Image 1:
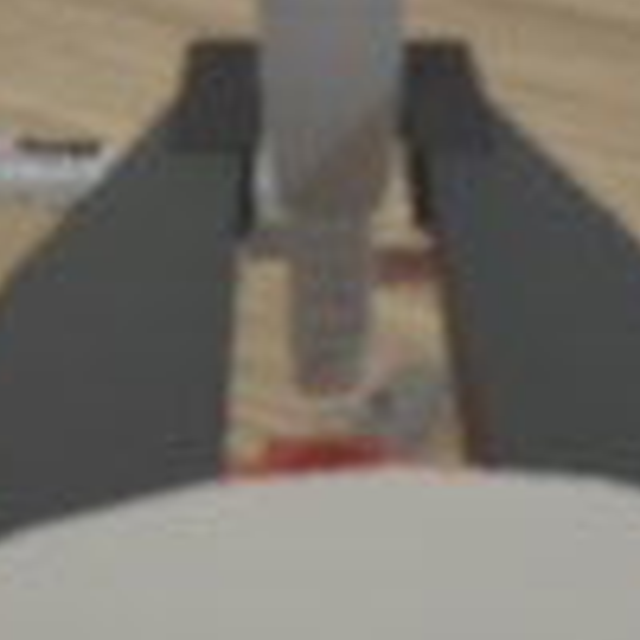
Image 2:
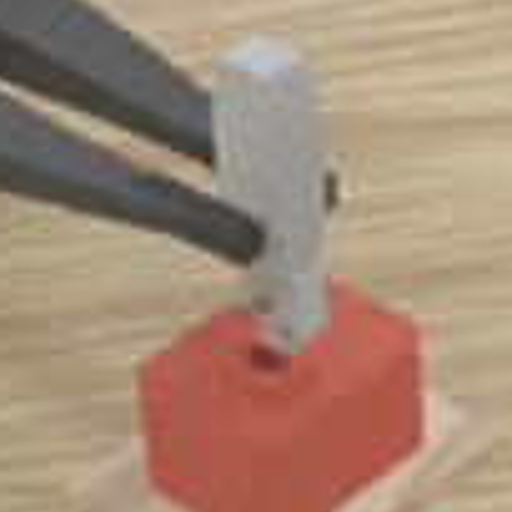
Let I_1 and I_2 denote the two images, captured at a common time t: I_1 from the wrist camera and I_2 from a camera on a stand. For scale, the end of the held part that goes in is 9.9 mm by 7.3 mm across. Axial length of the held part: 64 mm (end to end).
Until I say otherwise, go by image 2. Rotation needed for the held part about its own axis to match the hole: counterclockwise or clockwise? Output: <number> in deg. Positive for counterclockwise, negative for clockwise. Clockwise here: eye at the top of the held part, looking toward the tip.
0.0

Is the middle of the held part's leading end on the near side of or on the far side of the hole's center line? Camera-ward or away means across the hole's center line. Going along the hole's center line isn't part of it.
near side

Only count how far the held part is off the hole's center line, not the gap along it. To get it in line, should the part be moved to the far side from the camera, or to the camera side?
To the far side from the camera, 4.8 mm.

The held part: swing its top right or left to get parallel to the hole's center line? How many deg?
0.0°

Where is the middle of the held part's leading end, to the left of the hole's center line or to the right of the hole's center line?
right

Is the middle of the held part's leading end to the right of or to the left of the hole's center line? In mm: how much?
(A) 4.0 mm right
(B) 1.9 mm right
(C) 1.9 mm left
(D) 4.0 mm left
A

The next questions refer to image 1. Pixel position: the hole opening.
(325, 471)

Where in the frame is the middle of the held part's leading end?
(328, 373)

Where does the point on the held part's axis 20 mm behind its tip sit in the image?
(328, 179)

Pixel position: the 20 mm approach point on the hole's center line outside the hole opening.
(325, 274)

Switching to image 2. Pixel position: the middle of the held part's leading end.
(286, 340)

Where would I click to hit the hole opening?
(267, 356)

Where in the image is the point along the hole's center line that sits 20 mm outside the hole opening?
(260, 272)

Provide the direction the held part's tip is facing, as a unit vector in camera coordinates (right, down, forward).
[0.06, 0.78, 0.62]

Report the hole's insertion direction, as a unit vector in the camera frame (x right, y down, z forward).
[0.06, 0.78, 0.62]

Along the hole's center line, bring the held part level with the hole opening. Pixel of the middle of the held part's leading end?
(289, 369)

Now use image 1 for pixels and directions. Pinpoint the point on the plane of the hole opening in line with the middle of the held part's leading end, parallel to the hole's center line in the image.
(328, 438)

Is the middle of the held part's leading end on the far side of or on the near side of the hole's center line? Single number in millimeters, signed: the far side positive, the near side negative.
6.2

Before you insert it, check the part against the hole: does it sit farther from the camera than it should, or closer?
Farther
